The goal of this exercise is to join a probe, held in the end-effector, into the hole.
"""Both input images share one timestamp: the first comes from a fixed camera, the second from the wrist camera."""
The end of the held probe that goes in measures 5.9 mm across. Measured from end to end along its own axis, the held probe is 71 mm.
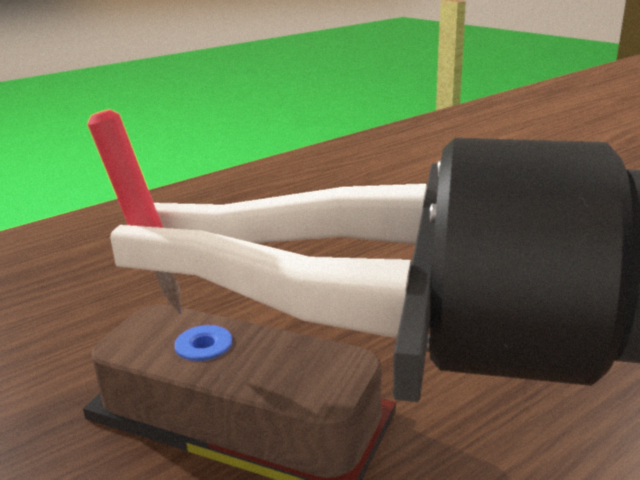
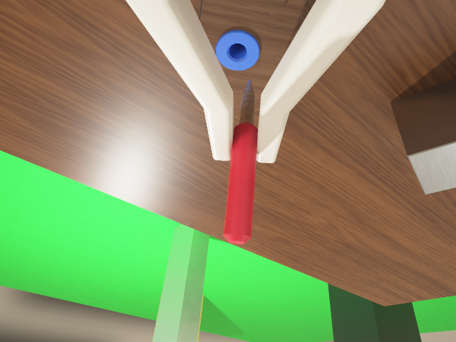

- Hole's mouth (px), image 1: (203, 340)
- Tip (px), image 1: (180, 313)
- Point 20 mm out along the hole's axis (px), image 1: (196, 291)
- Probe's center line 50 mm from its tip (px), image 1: (126, 177)
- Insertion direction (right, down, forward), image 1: [0.04, 0.90, 0.44]
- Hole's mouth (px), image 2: (237, 52)
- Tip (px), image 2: (249, 80)
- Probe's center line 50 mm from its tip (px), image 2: (241, 187)
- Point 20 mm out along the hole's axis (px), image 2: (234, 80)
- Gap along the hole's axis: 15 mm
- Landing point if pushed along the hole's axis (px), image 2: (251, 60)
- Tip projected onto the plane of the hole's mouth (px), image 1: (185, 349)
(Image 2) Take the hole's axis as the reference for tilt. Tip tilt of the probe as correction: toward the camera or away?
As correction, the tip should be tilted 14° away from the camera.
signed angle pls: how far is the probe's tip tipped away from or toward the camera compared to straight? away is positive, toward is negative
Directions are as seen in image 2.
-14°
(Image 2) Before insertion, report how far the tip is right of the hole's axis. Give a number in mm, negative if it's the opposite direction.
6
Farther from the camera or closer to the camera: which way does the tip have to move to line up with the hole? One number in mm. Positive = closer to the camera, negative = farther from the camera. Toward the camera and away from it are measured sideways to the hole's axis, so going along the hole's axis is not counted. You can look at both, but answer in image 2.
4
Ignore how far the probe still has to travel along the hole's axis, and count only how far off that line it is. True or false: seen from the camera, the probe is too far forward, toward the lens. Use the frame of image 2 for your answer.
False
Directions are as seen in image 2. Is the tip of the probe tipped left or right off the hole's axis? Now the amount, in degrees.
Right, 1 deg
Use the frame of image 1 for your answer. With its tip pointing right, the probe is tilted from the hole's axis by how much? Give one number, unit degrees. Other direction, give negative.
12
